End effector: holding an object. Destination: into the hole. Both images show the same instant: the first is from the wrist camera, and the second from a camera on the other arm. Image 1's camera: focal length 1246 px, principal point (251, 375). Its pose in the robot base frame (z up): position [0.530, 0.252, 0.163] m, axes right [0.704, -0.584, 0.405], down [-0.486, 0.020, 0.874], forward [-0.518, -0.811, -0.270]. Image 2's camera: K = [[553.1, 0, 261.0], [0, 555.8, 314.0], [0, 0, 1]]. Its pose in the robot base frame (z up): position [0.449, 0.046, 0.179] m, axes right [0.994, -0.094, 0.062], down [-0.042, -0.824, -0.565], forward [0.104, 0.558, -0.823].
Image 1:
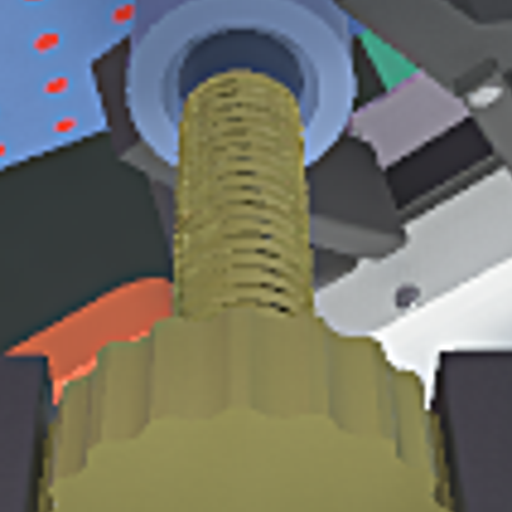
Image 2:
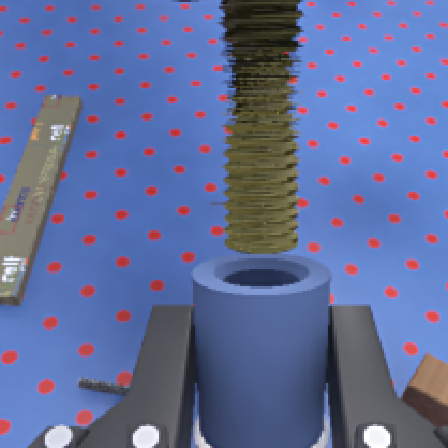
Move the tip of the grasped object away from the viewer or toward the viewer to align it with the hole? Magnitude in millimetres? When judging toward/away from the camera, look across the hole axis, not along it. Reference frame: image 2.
0.0 mm
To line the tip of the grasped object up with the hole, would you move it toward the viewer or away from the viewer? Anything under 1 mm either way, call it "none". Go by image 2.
none
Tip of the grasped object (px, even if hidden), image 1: (240, 121)
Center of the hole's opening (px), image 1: (240, 93)
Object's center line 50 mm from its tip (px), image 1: (244, 423)
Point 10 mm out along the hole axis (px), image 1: (241, 141)
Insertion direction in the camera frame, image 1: [-0.01, -0.74, 0.68]
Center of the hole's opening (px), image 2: (261, 271)
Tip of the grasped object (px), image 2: (261, 245)
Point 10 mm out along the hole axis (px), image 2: (261, 225)
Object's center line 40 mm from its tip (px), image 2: (261, 32)
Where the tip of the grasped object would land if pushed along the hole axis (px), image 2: (261, 271)
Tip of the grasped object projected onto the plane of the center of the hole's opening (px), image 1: (240, 93)
